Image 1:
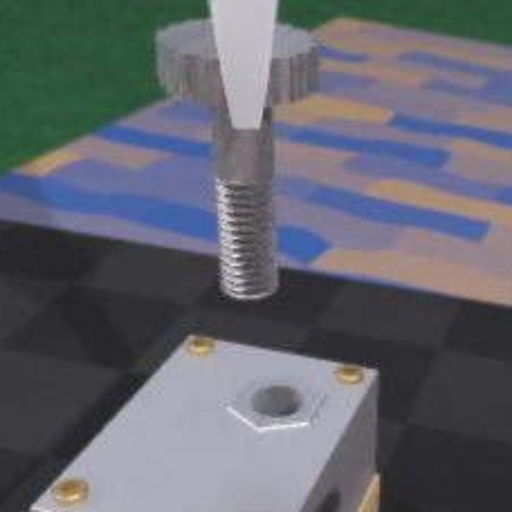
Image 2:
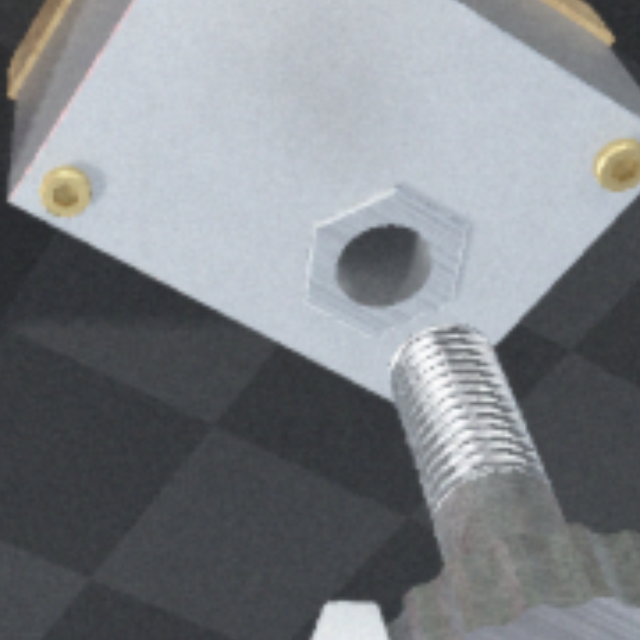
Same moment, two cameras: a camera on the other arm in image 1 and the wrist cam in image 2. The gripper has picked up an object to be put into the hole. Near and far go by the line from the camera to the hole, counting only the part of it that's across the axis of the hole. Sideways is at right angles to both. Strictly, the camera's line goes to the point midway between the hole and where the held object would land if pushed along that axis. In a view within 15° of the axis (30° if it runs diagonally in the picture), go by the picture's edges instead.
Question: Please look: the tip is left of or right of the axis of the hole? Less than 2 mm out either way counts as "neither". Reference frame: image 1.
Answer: Left
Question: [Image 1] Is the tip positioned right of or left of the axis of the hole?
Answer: Left
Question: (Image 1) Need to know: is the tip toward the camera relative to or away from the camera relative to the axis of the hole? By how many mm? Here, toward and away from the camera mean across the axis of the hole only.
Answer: Toward, 0.1 mm
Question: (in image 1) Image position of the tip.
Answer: (249, 287)
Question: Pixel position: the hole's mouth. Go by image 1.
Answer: (277, 401)
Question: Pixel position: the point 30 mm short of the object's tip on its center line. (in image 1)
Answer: (243, 151)
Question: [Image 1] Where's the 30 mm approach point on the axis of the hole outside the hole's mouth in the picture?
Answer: (274, 285)
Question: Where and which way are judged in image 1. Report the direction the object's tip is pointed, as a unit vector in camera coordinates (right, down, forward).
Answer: [-0.09, 0.84, 0.53]
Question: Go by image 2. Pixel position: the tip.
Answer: (440, 364)
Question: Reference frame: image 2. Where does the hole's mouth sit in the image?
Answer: (384, 267)
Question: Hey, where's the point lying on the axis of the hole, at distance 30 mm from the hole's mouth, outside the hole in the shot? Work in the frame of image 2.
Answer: (429, 402)
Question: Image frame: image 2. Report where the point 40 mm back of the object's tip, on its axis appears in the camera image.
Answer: (532, 620)
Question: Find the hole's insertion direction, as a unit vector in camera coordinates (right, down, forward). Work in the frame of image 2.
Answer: [0.03, -0.63, 0.78]
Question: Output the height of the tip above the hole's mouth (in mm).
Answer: 29.7 mm
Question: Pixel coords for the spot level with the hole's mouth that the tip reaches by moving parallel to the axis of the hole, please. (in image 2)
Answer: (393, 232)
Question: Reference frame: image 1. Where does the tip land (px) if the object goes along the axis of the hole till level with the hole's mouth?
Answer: (254, 402)
